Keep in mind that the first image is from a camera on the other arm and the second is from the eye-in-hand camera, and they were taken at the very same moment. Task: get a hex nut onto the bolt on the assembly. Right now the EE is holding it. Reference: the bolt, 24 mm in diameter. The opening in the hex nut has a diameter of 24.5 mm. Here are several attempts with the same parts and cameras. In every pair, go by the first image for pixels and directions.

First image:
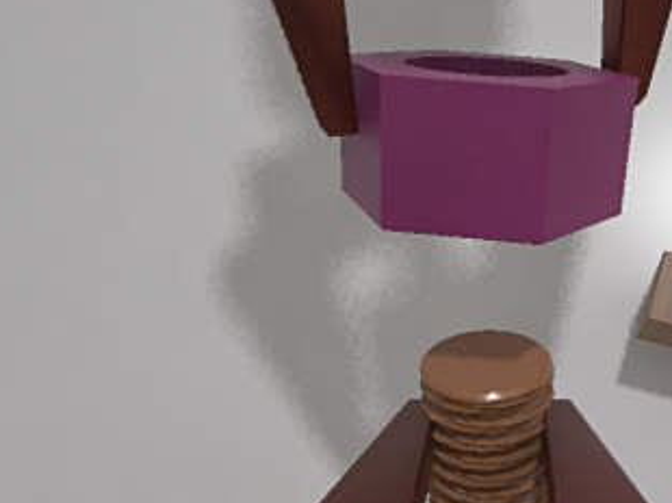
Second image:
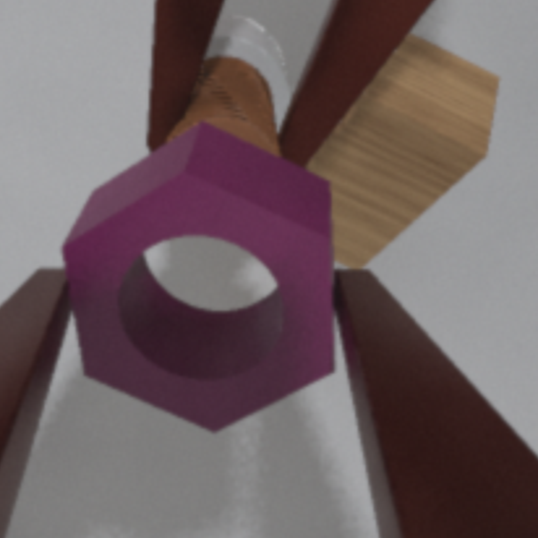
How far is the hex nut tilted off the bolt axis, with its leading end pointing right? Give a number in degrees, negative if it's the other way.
-5

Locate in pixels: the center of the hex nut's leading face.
[480, 203]

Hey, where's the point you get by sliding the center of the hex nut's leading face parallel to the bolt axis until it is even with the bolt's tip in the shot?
[485, 353]

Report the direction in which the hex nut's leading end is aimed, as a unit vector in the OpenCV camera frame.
[-0.06, 0.90, 0.44]

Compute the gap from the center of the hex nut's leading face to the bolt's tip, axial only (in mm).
27.2 mm

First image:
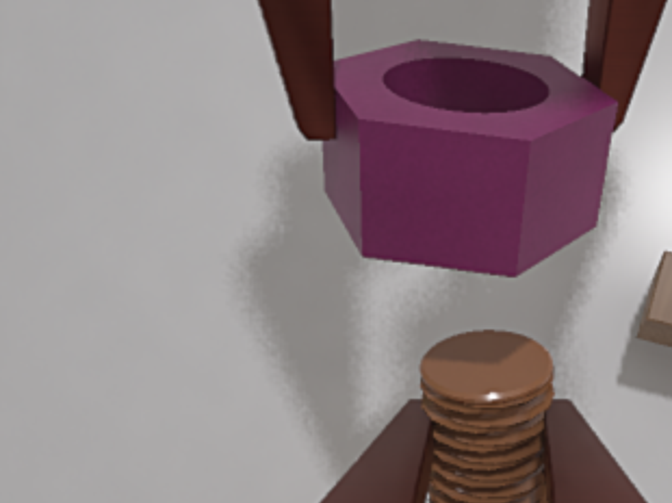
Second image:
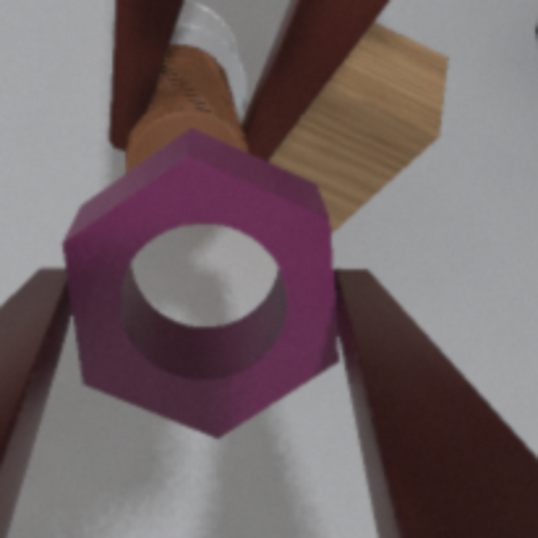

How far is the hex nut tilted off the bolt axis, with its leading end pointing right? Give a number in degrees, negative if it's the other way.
-6

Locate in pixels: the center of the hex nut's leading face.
[459, 210]

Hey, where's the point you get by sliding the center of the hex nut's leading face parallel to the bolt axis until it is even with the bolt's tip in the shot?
[466, 346]

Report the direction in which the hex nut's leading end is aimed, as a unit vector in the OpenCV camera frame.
[-0.09, 0.80, 0.60]

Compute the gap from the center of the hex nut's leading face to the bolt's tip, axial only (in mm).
25.2 mm

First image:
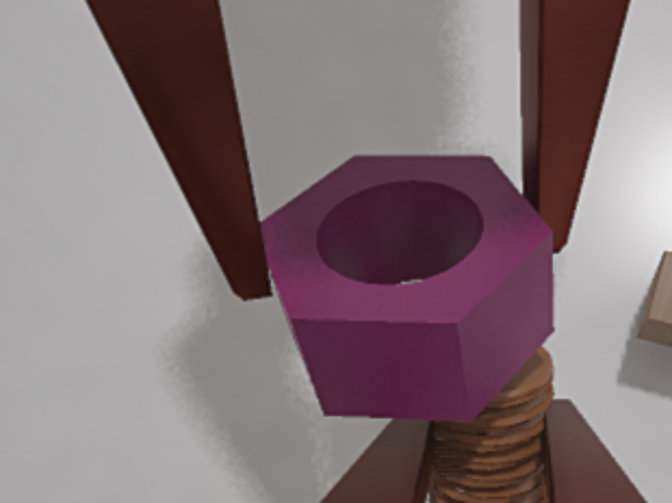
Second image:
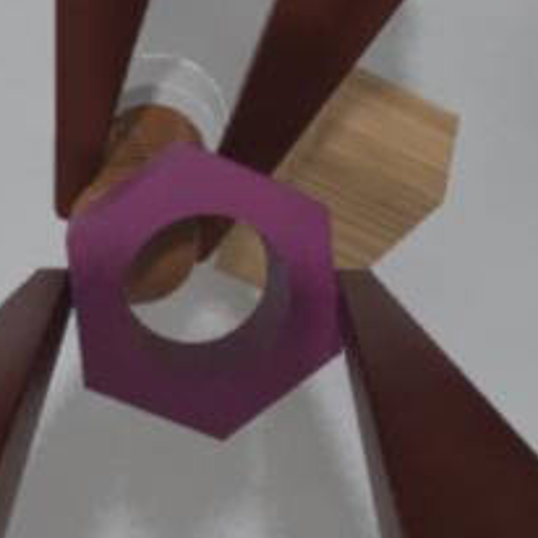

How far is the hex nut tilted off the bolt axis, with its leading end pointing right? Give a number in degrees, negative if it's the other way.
+4

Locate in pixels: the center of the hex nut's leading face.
[419, 329]

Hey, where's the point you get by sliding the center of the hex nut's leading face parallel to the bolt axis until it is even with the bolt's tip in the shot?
[422, 370]

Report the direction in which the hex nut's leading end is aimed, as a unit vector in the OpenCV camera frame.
[0.05, 0.68, 0.73]

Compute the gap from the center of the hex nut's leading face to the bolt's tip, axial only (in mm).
7.9 mm

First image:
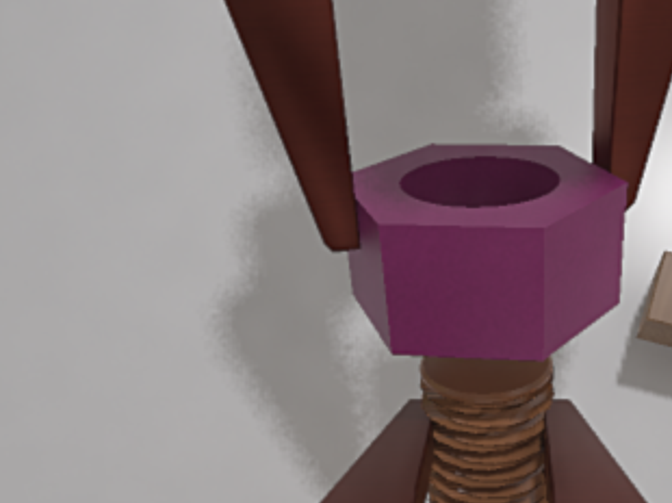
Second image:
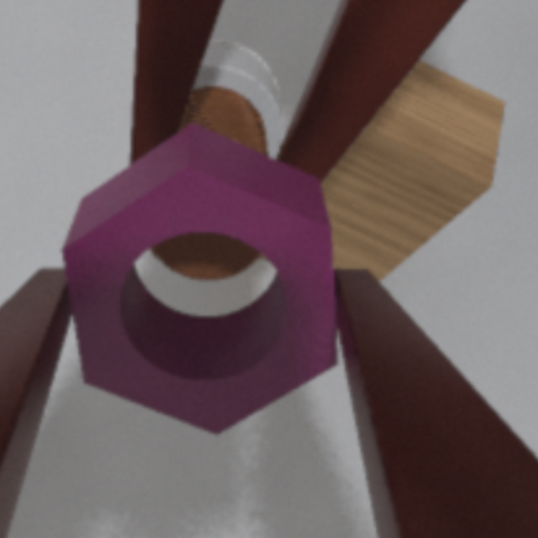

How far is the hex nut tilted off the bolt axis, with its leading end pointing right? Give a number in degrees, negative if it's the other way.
0

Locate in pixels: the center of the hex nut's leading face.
[484, 300]

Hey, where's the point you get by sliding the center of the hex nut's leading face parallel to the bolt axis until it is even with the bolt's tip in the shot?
[486, 359]

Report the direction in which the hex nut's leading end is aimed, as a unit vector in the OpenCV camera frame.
[0.01, 0.86, 0.52]

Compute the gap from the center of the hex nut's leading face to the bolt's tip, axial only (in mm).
11.4 mm
